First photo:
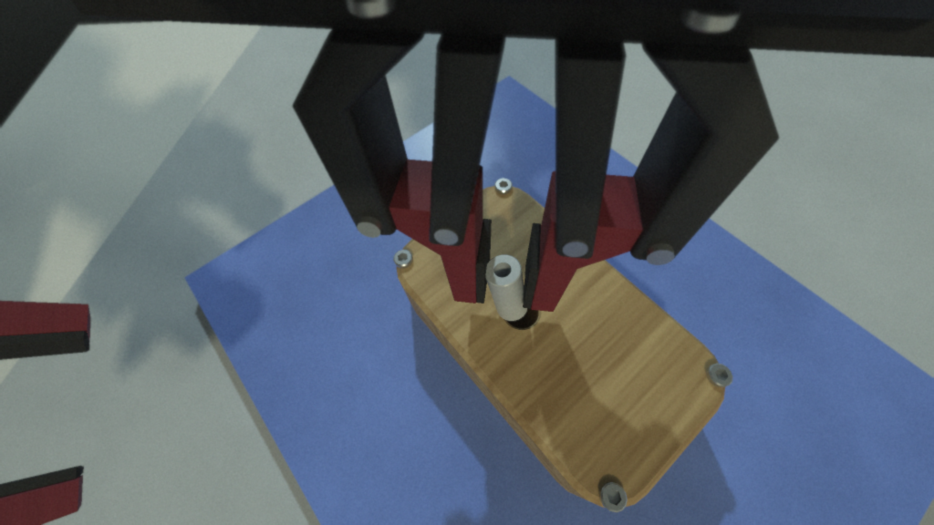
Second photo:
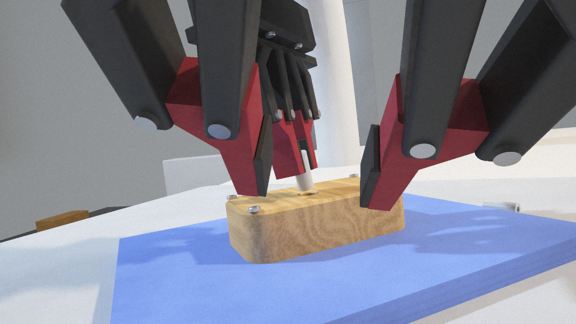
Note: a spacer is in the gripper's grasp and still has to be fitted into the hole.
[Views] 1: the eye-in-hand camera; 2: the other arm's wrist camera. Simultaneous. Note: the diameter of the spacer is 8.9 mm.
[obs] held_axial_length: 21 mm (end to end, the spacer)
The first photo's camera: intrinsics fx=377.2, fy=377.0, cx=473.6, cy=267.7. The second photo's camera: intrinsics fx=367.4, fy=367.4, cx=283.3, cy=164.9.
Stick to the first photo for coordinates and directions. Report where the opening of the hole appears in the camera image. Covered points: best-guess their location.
[521, 310]
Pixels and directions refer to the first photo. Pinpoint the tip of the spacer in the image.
[511, 306]
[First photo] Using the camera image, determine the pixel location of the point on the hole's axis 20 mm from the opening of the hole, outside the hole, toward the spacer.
[527, 282]
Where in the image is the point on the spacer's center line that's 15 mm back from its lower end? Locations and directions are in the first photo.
[505, 280]
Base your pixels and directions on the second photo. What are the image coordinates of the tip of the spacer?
[306, 188]
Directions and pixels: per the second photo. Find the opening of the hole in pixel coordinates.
[308, 193]
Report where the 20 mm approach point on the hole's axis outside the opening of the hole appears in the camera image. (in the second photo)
[304, 157]
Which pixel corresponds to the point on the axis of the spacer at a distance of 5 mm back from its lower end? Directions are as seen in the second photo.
[304, 179]
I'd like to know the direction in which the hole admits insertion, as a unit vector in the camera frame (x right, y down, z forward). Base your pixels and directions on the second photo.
[0.11, 0.99, 0.10]
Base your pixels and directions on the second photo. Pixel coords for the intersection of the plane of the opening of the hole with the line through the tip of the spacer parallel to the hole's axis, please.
[306, 194]
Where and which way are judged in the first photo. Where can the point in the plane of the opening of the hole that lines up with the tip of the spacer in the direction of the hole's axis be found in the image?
[511, 310]
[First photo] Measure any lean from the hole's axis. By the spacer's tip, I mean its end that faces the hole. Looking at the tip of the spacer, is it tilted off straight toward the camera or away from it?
Toward
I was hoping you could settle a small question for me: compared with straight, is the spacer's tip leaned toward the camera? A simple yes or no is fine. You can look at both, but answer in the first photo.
Yes
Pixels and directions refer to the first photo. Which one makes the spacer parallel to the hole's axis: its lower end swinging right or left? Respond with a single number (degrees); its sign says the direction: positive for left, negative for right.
10
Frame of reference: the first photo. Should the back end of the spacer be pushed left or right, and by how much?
Right, 10°
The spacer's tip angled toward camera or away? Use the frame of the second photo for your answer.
away
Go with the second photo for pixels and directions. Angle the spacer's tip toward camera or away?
toward
